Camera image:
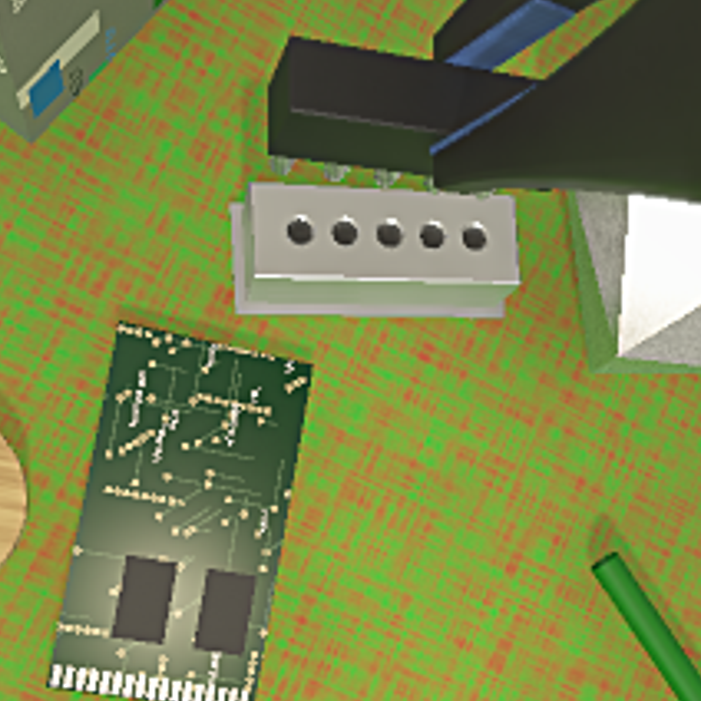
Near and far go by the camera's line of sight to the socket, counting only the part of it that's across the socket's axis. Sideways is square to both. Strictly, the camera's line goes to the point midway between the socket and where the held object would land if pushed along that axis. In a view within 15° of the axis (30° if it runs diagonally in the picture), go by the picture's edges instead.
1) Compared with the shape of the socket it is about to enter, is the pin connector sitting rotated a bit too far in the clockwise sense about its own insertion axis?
Yes
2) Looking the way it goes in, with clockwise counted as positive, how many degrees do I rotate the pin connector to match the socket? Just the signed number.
-3
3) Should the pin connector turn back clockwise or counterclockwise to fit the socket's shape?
counterclockwise
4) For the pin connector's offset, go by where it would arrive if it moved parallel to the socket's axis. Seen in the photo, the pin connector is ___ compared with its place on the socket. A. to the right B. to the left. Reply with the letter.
B
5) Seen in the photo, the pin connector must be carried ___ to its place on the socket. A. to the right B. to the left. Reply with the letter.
A
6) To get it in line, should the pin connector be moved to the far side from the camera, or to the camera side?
To the far side from the camera, 3.9 mm.
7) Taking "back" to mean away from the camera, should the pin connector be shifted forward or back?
back
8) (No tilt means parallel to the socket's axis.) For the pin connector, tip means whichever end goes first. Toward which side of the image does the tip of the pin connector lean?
Left
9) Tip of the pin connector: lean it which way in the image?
Right
